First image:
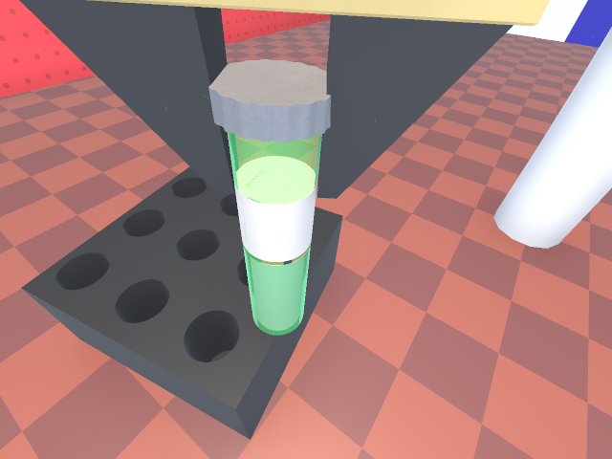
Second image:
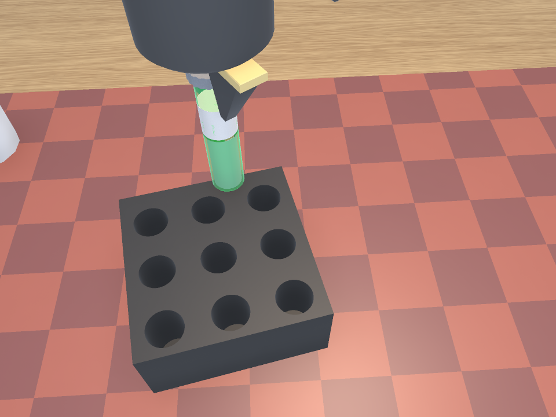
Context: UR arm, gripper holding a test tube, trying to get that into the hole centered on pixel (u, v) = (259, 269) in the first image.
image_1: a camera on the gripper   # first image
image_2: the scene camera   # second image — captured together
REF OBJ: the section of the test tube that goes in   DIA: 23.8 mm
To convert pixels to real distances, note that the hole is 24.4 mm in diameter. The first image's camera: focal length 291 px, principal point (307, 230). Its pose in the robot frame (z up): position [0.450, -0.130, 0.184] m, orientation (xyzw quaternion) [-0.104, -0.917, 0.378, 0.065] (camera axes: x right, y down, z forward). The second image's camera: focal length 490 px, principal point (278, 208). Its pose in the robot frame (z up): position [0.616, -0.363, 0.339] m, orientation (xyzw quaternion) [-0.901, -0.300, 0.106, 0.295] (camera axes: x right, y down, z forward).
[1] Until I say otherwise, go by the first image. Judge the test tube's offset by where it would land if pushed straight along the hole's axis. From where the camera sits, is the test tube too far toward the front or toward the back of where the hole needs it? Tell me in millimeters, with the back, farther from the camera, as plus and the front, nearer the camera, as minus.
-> -28.3 mm
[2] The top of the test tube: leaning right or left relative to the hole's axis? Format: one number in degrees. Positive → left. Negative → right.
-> -1
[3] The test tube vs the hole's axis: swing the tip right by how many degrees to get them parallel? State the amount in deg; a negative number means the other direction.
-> 1
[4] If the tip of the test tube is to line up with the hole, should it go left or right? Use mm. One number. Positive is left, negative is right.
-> 7.3
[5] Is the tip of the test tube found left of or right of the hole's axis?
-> right
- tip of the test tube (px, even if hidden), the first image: (278, 312)
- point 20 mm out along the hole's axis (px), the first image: (256, 244)
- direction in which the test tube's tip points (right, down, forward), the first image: [-0.06, 0.70, 0.71]
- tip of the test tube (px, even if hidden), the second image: (228, 180)
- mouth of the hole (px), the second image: (208, 209)
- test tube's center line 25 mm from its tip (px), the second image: (224, 156)
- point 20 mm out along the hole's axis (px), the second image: (204, 192)
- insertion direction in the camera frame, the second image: [0.01, 0.60, 0.80]
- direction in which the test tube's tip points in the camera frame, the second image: [0.03, 0.61, 0.79]
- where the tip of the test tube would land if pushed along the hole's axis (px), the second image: (228, 181)
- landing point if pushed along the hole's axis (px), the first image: (278, 314)
